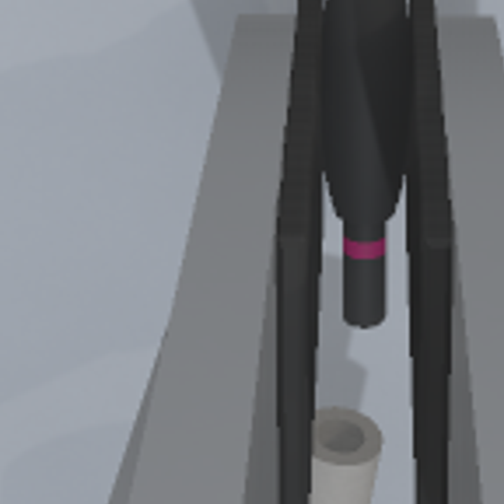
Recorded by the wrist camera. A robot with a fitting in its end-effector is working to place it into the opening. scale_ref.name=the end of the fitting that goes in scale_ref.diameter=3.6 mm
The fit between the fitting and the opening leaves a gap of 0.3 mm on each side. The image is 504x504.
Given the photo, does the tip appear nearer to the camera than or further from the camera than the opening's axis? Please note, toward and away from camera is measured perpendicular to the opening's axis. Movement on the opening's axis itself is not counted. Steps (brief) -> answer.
Tip at [364, 317], opening at [340, 435]
Gap along the axis ≈ 9.6 mm
Pushed straight in, it lands at [347, 406]
Its miss has a component of 30.0 px further from the camera
Scale that way ≈ 7.96 px/mm
Offset = 30.0 / 7.96 = 3.8 mm
Answer: Further
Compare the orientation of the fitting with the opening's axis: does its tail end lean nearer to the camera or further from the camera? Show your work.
If it were straight, the fitting would be seen about 52° from end-on
It's seen about 59° from end-on
Its tail end leans 59 - 52 = 7° further from the camera, so its tip points nearer to the camera
Answer: Further
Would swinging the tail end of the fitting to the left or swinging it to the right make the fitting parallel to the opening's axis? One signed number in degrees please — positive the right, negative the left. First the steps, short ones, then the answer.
Tip at [364, 317]
20 mm back along its center line: [365, 96]
If it were straight, that would be at [402, 114]
The difference has a component of 39.9 px to the left
At about 12.78 px/mm, that's 39.9 / 12.78 = 3.1 mm
Its tail end leans asin(3.1 / 20) = 9° that way, so its tip points to the right
Answer: 9
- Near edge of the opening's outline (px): [337, 452]
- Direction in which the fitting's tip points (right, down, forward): [-0.01, 0.93, 0.37]
